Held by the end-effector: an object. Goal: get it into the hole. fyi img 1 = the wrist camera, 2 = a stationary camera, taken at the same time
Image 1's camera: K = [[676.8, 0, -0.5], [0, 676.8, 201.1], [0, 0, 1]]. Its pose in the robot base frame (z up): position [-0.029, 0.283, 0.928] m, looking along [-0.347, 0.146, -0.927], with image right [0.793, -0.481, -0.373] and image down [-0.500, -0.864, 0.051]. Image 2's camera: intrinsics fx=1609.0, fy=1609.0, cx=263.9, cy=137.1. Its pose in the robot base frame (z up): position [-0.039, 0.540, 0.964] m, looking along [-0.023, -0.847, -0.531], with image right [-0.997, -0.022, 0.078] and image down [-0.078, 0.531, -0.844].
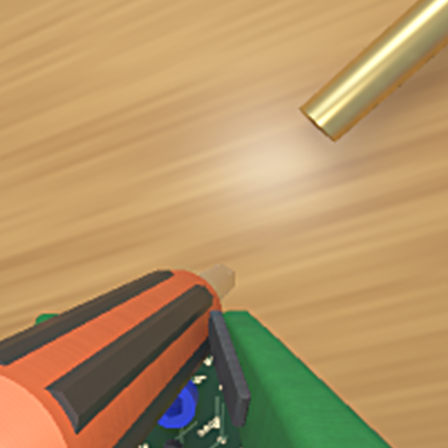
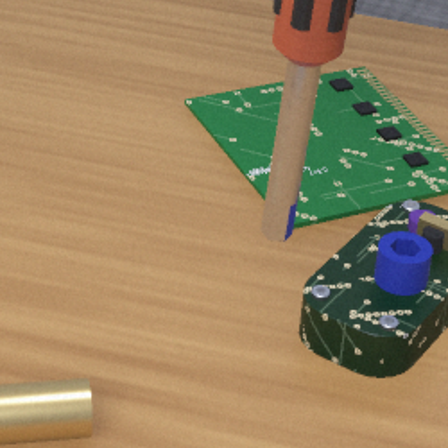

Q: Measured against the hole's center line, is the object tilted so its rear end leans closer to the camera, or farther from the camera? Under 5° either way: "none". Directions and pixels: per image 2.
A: none
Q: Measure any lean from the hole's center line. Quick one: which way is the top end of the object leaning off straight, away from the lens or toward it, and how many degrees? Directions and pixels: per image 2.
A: Toward the lens, 4°
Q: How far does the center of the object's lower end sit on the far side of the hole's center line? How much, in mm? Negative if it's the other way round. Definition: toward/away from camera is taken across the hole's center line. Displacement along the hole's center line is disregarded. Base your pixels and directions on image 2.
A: -28
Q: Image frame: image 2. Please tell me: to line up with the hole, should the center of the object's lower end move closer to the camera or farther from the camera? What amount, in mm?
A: 28 mm farther
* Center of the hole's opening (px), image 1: x=170, y=404
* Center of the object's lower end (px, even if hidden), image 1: x=221, y=277
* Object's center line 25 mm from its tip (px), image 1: x=202, y=293
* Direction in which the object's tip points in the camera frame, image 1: [0.44, -0.02, 0.90]
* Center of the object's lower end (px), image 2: x=276, y=233
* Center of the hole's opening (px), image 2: x=405, y=247
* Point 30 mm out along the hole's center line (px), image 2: x=422, y=136
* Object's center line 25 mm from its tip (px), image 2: x=292, y=137
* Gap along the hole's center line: 19 mm
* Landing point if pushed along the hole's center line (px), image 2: x=268, y=304
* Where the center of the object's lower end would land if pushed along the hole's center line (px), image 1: x=226, y=266
